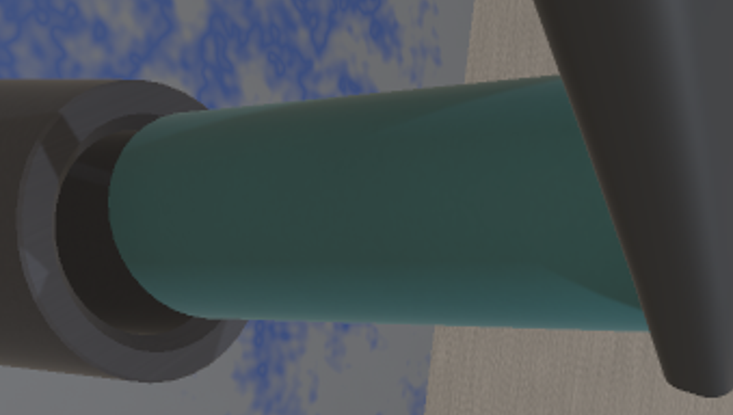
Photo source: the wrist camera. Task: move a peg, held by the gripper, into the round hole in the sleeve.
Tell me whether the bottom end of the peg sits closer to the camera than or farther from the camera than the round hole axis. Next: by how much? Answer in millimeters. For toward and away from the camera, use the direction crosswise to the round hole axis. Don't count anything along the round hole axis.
farther, 1.8 mm

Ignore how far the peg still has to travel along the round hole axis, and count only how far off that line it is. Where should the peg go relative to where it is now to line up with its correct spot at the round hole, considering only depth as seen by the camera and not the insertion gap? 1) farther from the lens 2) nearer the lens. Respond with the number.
2

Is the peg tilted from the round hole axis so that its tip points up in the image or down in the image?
down

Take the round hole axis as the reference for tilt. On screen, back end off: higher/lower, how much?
Higher, 3°

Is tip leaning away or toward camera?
away

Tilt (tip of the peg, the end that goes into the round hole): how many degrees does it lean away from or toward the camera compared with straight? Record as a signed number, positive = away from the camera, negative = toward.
9°

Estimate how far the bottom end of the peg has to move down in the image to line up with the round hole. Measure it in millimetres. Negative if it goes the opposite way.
2.5

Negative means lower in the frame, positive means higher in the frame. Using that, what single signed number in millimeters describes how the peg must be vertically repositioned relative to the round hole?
-2.5 mm

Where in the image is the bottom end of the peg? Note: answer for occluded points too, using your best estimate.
(199, 217)

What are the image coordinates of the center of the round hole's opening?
(159, 235)

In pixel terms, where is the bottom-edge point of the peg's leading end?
(204, 305)

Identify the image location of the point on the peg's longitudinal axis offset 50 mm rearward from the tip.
(505, 207)

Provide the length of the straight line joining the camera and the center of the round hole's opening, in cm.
16.9 cm

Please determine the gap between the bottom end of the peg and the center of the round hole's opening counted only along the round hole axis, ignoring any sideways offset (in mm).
4.7 mm

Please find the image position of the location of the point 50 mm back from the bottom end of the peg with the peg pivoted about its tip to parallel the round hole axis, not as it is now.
(551, 237)

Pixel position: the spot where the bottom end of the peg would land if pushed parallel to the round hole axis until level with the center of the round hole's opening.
(170, 215)

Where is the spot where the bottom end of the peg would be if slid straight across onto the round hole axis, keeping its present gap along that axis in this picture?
(188, 237)
